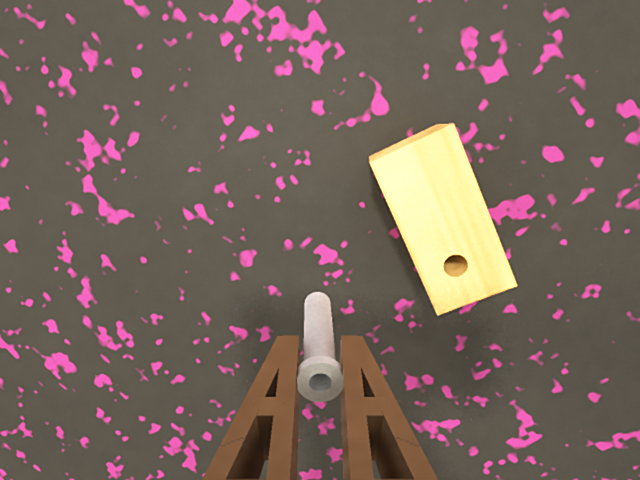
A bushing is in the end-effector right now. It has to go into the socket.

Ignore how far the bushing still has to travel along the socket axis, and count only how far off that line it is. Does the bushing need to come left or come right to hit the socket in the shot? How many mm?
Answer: Right, 35.4 mm

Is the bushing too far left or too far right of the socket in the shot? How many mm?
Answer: Left, 35.4 mm

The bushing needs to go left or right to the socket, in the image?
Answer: Right

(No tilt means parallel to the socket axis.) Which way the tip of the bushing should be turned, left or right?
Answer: It should be turned to the right.

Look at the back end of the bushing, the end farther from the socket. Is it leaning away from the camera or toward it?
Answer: Away

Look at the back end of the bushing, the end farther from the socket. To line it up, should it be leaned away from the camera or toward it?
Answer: Toward it
